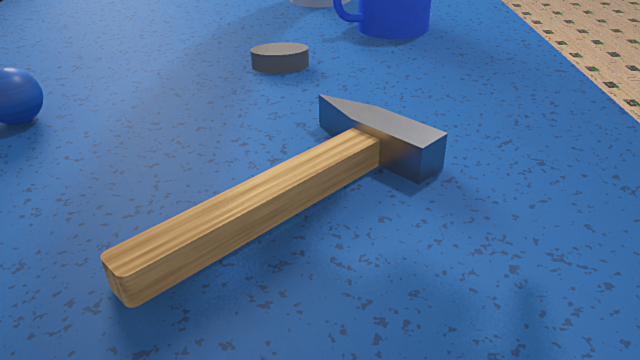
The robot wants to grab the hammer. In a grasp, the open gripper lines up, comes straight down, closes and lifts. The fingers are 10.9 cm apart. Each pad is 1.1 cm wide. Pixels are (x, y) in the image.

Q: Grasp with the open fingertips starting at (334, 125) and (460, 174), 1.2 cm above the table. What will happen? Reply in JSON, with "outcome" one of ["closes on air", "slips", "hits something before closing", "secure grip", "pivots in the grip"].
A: {"outcome": "hits something before closing"}
